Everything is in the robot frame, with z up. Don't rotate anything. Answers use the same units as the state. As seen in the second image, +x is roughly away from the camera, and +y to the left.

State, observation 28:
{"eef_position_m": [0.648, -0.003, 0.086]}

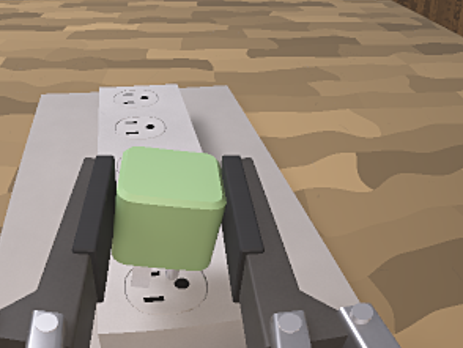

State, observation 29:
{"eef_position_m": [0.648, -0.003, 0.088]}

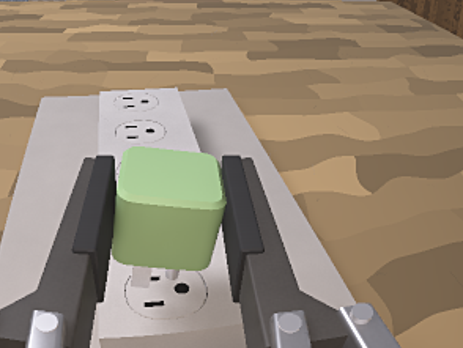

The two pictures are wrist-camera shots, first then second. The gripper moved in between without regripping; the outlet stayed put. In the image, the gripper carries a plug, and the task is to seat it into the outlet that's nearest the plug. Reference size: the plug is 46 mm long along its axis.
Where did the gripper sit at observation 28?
[0.648, -0.003, 0.086]
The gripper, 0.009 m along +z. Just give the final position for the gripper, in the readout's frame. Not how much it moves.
[0.648, -0.003, 0.097]
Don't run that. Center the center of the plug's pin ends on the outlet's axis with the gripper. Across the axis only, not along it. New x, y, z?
[0.649, -0.007, 0.088]
